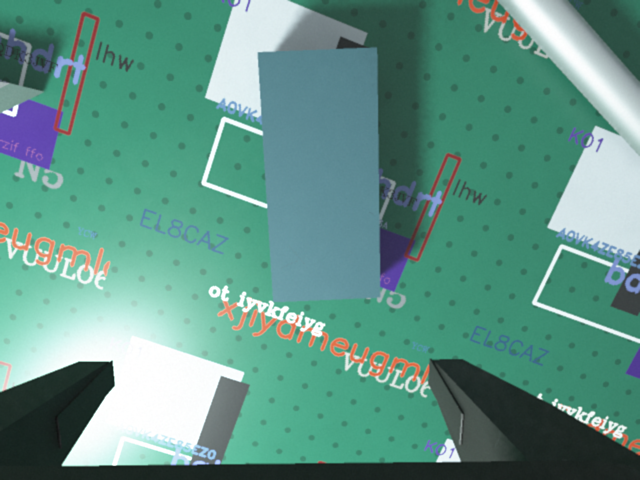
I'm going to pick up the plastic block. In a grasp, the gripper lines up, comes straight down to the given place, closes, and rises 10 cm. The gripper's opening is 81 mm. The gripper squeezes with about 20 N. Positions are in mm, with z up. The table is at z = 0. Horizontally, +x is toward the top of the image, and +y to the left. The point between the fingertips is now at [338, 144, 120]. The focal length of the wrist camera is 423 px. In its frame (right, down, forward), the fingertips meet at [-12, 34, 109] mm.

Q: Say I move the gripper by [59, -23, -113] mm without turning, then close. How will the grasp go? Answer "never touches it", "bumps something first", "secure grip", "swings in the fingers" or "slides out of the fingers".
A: secure grip

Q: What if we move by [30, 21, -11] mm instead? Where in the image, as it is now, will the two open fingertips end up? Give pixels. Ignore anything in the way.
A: [45, 249] and [346, 249]

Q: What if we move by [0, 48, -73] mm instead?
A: [79, 287] and [270, 287]

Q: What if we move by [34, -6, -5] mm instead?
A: [136, 240] and [454, 240]

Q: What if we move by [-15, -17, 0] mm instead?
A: [183, 425] and [488, 422]

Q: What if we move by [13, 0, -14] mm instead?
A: [133, 305] and [417, 304]
